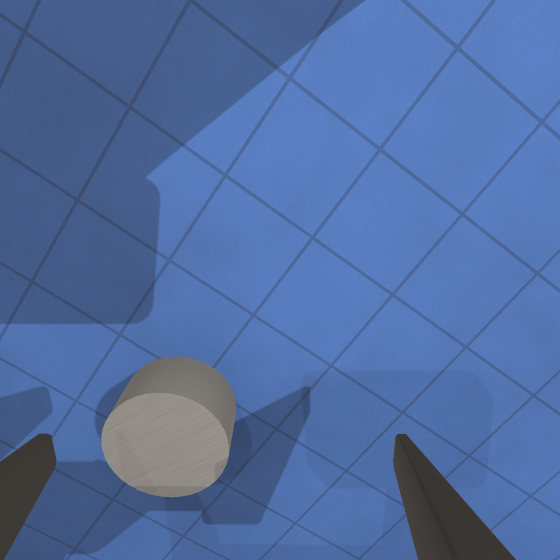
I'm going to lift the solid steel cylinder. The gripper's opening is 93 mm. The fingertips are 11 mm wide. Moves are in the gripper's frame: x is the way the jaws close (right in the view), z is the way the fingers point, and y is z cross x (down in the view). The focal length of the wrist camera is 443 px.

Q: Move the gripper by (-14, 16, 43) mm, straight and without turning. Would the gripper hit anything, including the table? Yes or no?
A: No

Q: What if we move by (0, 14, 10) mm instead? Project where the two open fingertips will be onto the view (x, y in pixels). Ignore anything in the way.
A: (77, 462) and (383, 462)

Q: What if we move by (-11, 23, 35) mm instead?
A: (81, 433) and (335, 434)

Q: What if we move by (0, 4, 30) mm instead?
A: (99, 395) and (372, 395)

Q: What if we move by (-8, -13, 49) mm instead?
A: (90, 326) and (343, 325)

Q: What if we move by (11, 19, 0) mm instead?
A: (104, 502) and (428, 503)

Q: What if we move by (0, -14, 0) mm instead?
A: (44, 405) and (398, 405)
